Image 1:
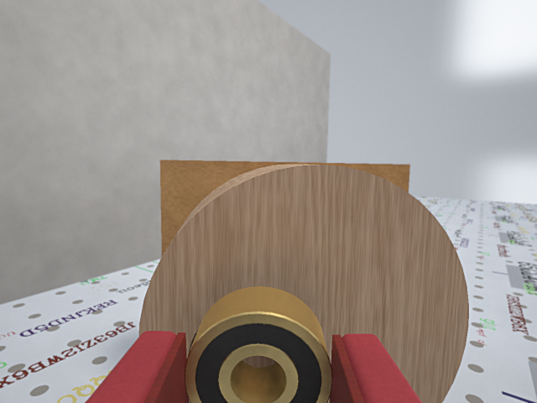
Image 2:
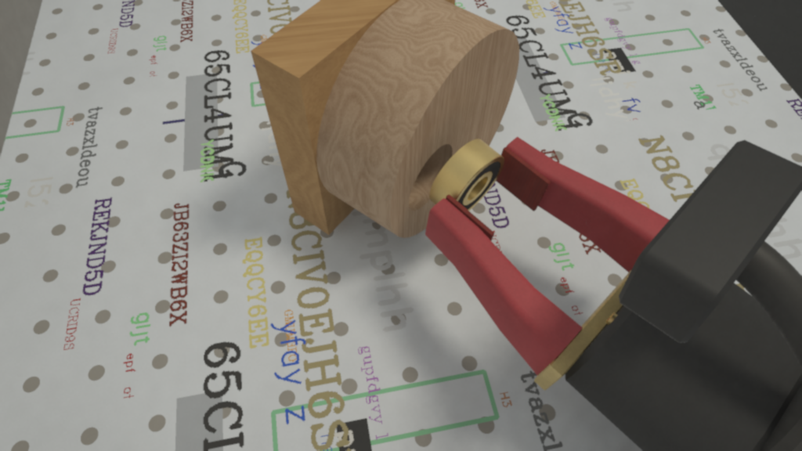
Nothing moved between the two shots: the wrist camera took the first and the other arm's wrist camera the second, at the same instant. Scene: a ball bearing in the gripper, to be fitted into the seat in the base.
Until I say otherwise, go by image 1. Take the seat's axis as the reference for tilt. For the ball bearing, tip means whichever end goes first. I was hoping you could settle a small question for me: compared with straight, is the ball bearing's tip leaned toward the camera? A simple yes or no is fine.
Yes

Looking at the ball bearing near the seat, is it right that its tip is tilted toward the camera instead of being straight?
Yes

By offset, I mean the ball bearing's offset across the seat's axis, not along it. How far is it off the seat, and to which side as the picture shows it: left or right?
4.8 mm to the right

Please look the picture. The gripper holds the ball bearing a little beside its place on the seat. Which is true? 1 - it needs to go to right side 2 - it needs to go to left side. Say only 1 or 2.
2

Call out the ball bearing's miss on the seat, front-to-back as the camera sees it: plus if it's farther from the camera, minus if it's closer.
-10.0 mm

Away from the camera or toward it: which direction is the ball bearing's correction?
Away from the camera.

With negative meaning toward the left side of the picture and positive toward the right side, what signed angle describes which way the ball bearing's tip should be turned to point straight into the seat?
-9°

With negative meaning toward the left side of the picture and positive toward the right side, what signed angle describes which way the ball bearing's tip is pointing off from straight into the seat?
+9°

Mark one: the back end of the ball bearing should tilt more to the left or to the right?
right
